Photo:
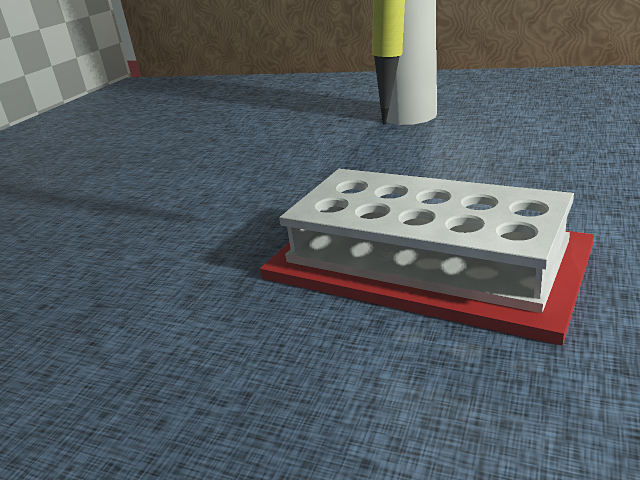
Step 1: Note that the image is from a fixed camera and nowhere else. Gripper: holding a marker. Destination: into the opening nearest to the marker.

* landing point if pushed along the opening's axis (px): (388, 191)
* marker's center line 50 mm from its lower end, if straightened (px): (378, 34)
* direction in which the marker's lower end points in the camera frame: [0.01, 0.88, 0.47]
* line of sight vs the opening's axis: 65 degrees

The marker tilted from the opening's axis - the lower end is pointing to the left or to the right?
left

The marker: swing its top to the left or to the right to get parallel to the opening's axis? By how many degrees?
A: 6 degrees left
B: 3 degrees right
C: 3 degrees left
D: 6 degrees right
A
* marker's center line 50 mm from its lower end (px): (387, 33)
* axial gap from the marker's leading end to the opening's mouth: 43.1 mm

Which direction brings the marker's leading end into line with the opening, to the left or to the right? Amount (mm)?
right, 1.7 mm

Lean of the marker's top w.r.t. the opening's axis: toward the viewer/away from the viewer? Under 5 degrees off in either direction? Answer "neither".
neither
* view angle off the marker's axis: 73 degrees
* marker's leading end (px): (384, 124)
